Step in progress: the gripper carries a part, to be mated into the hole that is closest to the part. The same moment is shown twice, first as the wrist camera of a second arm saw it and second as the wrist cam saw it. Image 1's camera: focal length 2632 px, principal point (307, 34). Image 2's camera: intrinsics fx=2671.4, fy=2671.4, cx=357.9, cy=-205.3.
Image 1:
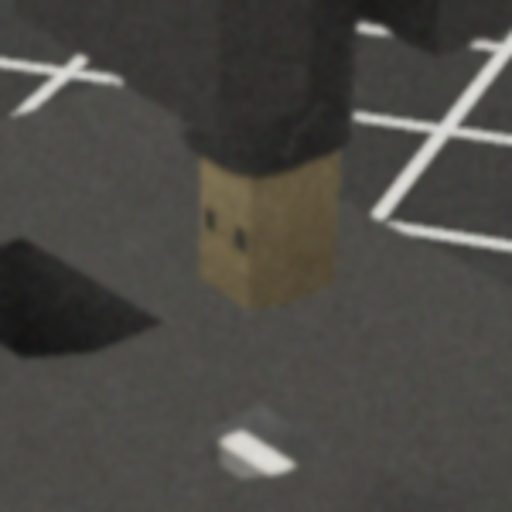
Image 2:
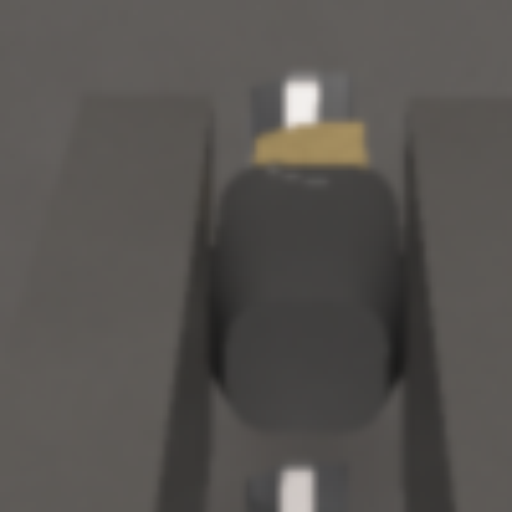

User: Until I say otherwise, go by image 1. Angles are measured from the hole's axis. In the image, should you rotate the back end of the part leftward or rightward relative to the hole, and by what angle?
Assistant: Leftward, 2.9°
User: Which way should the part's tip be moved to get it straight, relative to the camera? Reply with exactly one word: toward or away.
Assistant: toward
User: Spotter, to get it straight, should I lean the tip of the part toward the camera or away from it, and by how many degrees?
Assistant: Toward the camera, 3.4°
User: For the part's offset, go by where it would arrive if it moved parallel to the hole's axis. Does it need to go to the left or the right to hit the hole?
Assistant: left
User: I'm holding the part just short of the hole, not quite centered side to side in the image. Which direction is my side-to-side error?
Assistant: Rightward.
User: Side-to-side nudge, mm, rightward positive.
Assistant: -0.8 mm
